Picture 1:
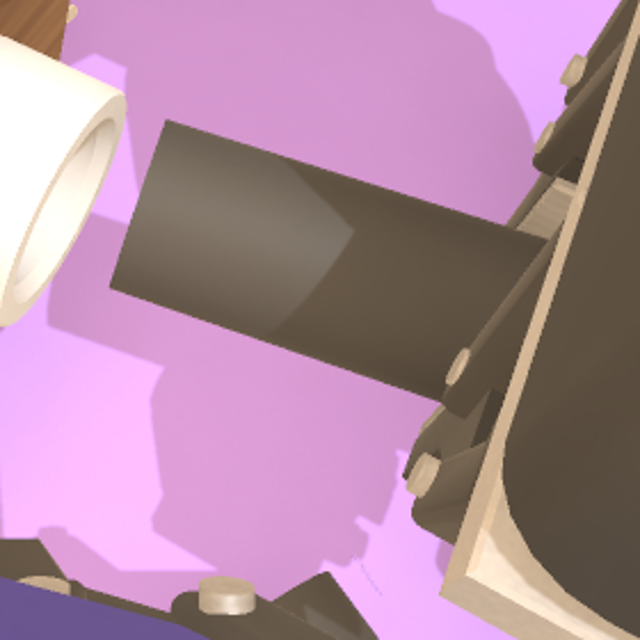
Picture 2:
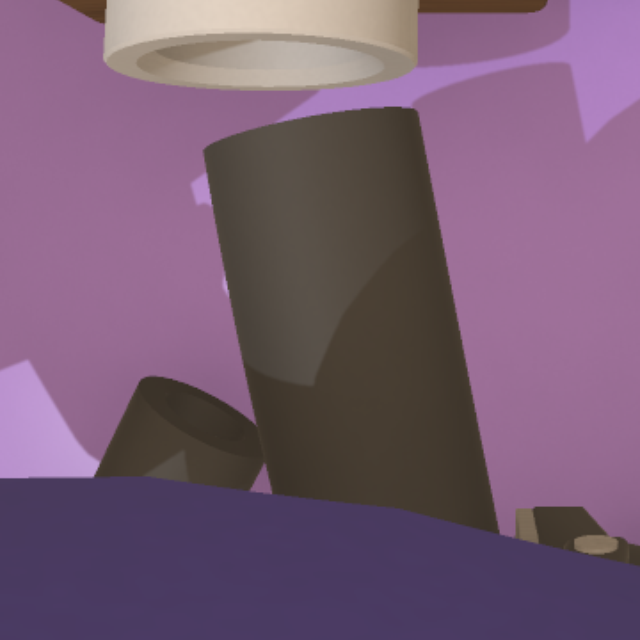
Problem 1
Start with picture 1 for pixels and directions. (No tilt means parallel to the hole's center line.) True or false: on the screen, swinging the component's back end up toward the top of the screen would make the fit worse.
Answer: True
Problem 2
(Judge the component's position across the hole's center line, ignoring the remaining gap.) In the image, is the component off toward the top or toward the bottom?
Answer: Top
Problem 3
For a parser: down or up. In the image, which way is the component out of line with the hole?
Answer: up
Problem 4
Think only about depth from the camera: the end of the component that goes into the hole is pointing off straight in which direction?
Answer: Toward the camera
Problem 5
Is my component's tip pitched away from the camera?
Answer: No.
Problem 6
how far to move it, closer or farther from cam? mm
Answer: closer, 3.1 mm
